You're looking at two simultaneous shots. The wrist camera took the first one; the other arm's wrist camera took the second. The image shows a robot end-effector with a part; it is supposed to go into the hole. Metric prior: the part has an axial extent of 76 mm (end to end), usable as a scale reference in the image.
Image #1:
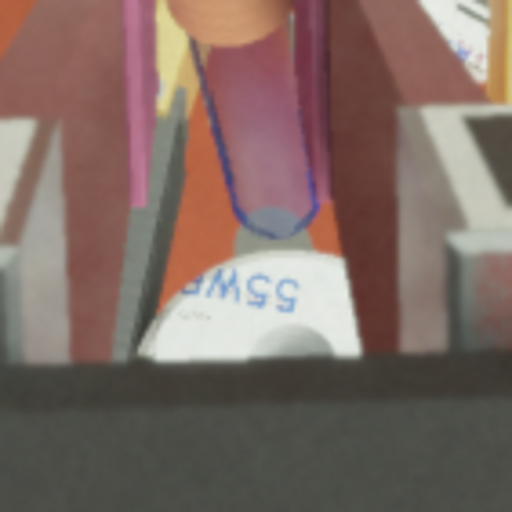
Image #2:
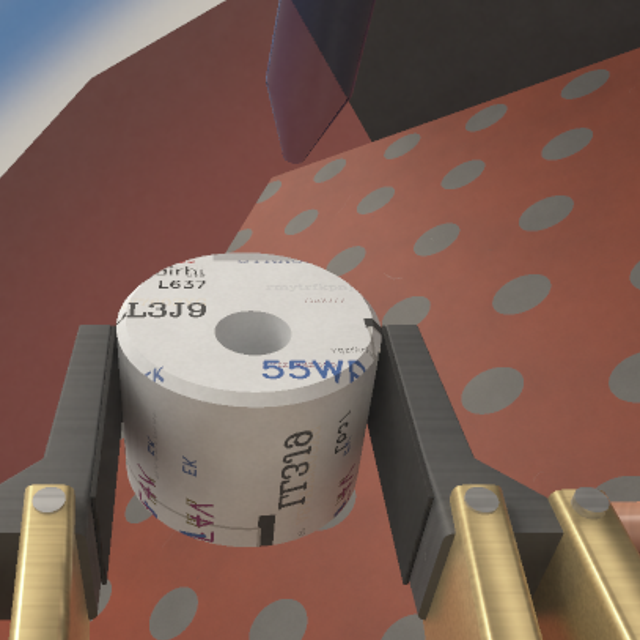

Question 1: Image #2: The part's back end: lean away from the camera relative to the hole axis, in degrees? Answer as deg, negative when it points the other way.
-3.2
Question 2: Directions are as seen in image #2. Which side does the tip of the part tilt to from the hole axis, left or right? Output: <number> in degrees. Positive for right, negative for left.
-6.8
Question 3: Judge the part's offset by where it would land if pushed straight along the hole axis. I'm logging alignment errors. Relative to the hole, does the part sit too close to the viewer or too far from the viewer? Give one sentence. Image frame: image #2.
It sits too close to the viewer.
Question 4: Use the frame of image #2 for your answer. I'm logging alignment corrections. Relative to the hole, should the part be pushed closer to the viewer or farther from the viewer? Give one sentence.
It should be pushed farther from the viewer.
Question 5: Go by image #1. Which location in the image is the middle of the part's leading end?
(283, 228)
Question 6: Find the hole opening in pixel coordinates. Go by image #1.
(292, 369)
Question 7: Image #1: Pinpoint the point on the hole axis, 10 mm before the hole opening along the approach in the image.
(294, 352)
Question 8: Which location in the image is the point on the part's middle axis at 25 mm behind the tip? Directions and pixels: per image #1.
(265, 144)
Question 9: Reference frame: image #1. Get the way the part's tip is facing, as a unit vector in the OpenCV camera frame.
[0.11, 0.57, 0.82]
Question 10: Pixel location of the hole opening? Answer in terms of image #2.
(253, 332)
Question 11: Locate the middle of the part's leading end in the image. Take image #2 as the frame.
(293, 158)
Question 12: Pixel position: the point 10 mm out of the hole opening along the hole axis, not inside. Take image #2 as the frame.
(255, 282)
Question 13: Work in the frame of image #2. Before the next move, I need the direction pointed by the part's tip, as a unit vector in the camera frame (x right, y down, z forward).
[-0.11, 0.73, 0.67]
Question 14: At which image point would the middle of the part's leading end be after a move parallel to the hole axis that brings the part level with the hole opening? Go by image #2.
(277, 364)
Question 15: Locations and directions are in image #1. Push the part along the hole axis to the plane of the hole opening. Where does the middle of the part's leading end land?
(279, 303)
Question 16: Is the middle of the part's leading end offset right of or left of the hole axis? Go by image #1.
Left
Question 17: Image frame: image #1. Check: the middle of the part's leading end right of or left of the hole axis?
Left
